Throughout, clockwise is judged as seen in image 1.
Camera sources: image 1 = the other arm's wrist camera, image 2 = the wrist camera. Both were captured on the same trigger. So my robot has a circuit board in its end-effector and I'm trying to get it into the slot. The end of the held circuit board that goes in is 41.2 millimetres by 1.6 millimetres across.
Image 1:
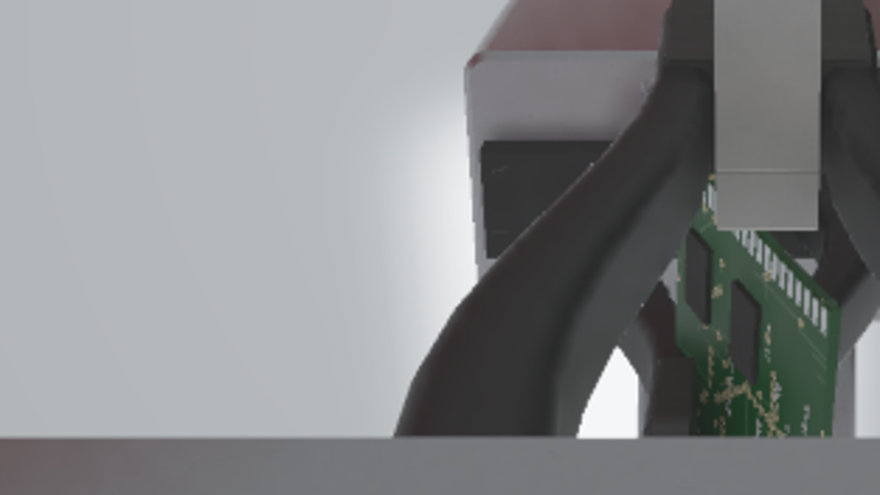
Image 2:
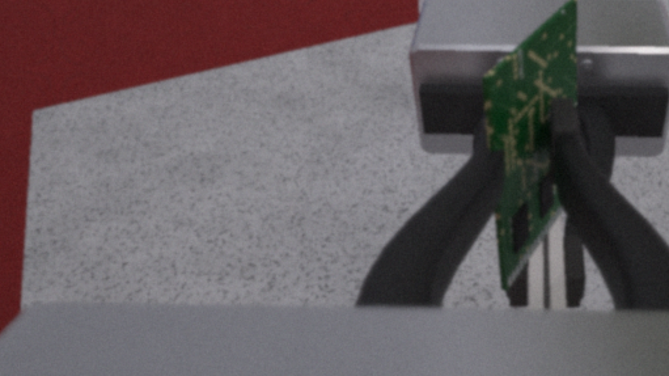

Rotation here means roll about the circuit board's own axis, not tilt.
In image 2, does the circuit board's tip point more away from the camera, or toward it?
Away
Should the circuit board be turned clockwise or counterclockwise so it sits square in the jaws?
Clockwise
